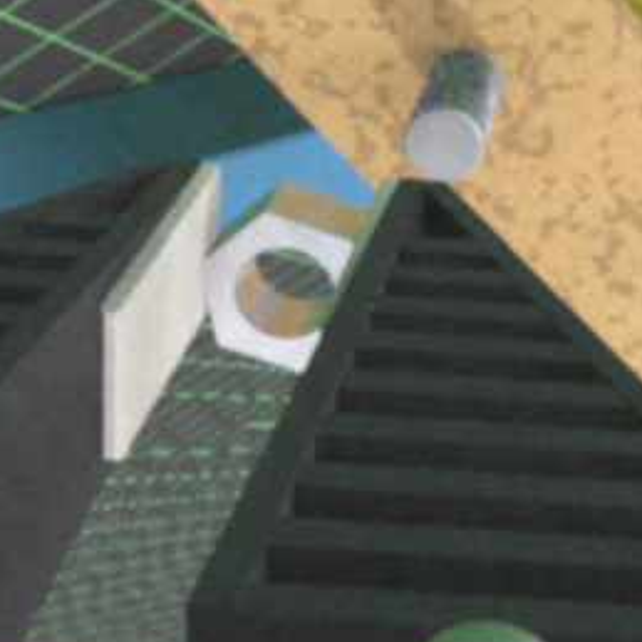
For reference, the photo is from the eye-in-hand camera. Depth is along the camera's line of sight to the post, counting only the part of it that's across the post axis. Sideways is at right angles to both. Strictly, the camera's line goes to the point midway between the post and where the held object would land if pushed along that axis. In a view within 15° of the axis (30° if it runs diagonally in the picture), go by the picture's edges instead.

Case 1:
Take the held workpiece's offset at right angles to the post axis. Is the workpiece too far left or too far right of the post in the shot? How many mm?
Left, 5.8 mm

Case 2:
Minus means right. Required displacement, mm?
-5.8 mm

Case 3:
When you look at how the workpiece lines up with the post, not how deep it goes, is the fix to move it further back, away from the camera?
No

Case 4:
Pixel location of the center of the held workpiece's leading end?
[303, 256]

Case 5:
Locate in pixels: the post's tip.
[442, 145]

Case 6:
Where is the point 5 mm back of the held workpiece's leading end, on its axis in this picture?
[285, 293]

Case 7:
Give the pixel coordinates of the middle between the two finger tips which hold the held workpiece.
[300, 234]

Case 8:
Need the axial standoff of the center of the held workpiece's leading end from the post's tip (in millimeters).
12.0 mm

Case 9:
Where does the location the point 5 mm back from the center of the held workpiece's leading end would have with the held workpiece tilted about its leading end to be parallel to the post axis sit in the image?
[285, 293]

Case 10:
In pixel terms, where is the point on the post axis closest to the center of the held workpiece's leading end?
[417, 216]

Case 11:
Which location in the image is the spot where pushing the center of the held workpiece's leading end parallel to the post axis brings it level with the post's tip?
[339, 181]
